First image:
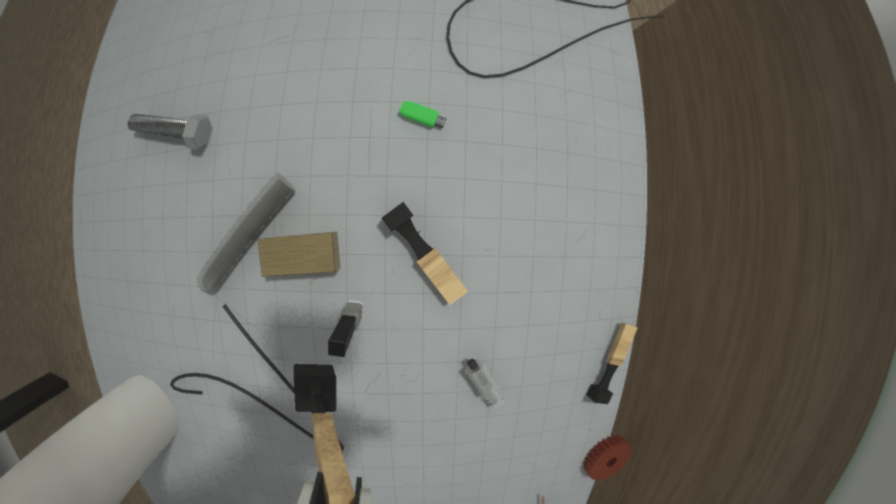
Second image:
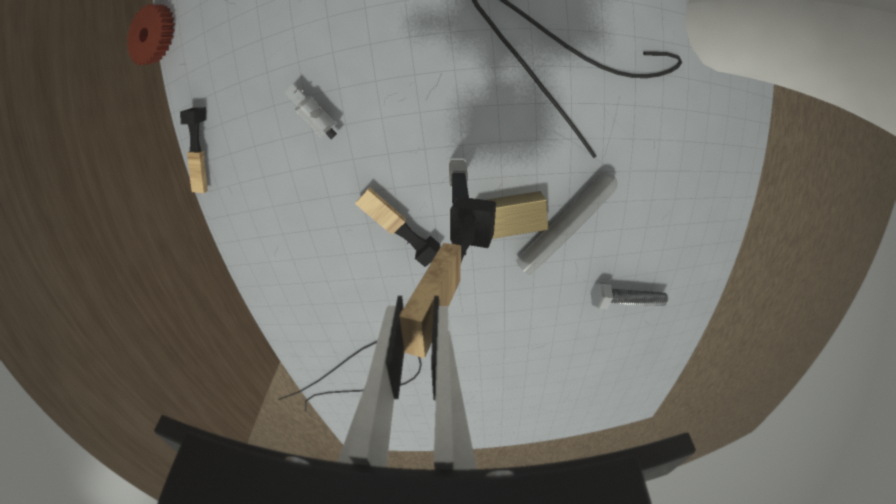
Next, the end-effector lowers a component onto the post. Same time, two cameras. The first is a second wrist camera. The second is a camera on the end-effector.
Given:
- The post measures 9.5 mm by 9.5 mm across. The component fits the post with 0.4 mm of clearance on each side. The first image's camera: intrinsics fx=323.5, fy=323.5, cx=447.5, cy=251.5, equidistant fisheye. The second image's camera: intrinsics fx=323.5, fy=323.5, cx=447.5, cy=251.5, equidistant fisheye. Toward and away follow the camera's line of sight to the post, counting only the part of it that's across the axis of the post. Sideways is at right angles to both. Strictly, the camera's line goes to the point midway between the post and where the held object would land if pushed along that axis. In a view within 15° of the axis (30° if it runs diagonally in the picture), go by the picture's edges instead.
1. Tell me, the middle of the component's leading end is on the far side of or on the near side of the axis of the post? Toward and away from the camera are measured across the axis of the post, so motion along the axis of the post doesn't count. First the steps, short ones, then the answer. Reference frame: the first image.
The first image: leading end at (313, 381), post at (336, 349)
The second image: leading end at (476, 216), post at (461, 206)
Let g be the gap along the axis, d the offset away from the first image's camera, and s the offset to the right in the first image
s ≈ -3.4 mm
In the first image it looks 19.1 mm out along the axis: 0.43 g + 0.9 d + 0.02 s = 19.1
In the second image it looks 5.4 mm out along the axis: 0.41 g - 0.81 d - 0.41 s = 5.4
Solving: g = 26.7 mm, d = 8.6 mm
Answer: Far side
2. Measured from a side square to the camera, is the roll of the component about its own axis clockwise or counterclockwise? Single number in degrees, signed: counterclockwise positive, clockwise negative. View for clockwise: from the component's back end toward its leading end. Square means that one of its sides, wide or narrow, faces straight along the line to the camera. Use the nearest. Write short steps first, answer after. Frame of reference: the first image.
Across its leading end, its midline runs from (293, 381) to (333, 381)
Square to the camera, that would run from (294, 383) to (332, 379)
So it's rolled about 7° clockwise
Answer: -7
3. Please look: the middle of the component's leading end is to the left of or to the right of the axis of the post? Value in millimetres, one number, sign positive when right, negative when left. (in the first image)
-3.4
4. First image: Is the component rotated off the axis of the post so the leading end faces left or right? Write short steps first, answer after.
Leading end at (313, 381)
50 mm back along its center line: (326, 449)
If it were straight, that would be at (282, 449)
The difference has a component of 40.5 px right
At about 3.02 px/mm, that's 40.5 / 3.02 = 13.4 mm
Its back end leans asin(13.4 / 50) = 16° that way, so its leading end points left
Answer: Left
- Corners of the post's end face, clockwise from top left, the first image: (329, 341), (343, 343), (343, 356), (329, 354)
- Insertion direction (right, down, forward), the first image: [-0.15, -0.10, 0.98]
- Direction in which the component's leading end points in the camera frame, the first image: [-0.44, -0.10, 0.89]
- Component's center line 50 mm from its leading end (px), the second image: (443, 278)
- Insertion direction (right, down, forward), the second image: [0.00, -0.53, 0.85]
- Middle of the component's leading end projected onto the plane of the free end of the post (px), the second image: (472, 195)
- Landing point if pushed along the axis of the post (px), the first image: (324, 358)
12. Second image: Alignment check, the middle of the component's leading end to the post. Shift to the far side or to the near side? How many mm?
Far side, 5.7 mm
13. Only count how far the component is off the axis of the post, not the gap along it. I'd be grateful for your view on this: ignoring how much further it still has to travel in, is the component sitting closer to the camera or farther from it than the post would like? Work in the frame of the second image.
closer
